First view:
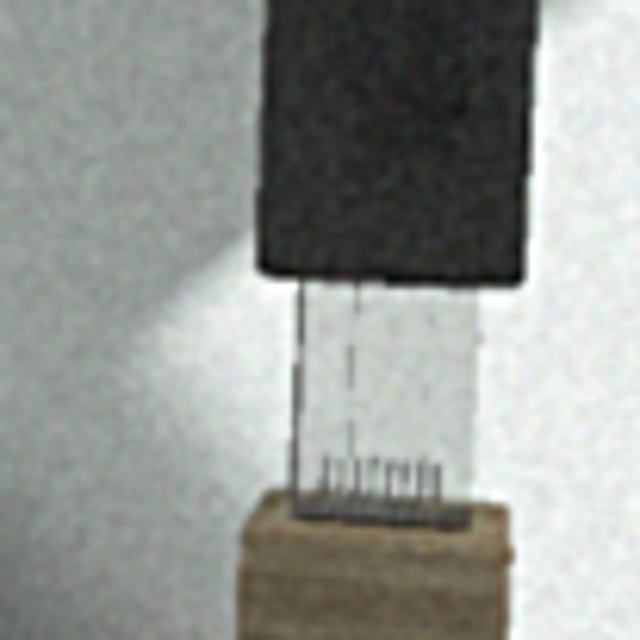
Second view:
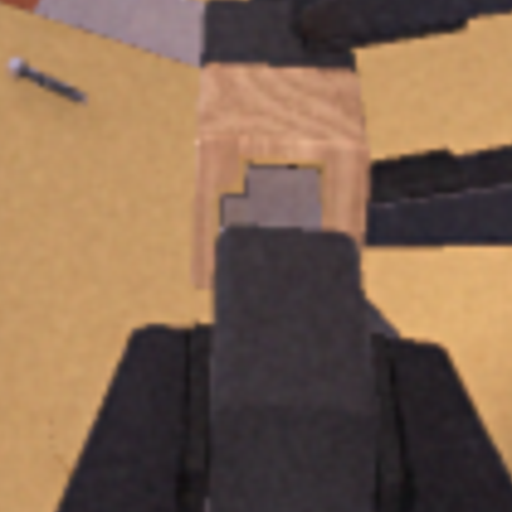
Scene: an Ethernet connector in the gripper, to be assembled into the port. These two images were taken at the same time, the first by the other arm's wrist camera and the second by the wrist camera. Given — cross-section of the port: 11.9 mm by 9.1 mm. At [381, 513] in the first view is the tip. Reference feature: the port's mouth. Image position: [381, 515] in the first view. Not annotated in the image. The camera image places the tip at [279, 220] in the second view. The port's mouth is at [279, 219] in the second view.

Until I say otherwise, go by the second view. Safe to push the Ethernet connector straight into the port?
Yes. It's lined up and straight, so guide it straight in.
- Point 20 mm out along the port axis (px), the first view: [394, 203]
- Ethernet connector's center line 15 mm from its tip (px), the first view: [391, 279]
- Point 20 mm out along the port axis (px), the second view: [284, 343]
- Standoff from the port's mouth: 0.2 mm
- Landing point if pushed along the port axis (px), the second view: [279, 219]
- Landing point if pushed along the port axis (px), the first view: [381, 515]
